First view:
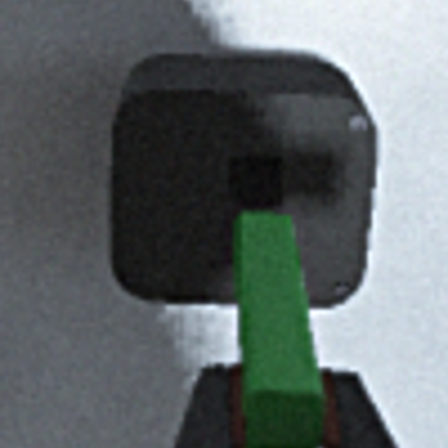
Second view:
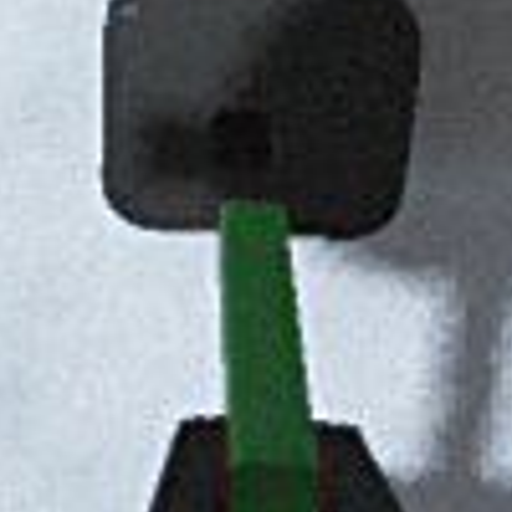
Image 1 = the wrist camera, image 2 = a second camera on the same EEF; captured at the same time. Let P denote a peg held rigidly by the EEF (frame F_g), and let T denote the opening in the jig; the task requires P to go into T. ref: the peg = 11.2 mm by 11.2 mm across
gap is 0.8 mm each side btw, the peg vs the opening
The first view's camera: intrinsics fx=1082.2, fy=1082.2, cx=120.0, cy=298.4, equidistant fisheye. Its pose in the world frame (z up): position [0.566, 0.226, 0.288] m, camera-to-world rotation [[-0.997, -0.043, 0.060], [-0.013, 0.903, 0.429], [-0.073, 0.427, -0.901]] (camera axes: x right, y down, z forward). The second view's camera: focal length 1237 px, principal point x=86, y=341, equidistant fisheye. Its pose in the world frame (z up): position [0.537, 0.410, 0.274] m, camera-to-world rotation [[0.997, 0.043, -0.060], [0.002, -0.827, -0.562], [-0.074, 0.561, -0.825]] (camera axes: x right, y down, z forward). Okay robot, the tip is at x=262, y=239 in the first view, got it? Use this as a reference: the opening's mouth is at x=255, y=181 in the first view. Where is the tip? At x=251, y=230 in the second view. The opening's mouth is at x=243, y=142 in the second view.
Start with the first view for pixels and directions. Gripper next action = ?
It's lined up and straight, so slide it straight in.
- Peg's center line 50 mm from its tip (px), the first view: x=276, y=360
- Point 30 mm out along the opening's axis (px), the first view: x=261, y=229
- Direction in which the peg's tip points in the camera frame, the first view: [0.08, -0.43, 0.90]
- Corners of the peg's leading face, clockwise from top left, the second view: x=220, y=199, x=286, y=202, x=280, y=259, x=216, y=256
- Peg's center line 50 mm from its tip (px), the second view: x=265, y=405
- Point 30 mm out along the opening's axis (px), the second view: x=249, y=213
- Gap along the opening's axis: 35.8 mm
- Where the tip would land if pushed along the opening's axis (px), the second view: x=243, y=142
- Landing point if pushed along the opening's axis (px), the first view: x=255, y=181
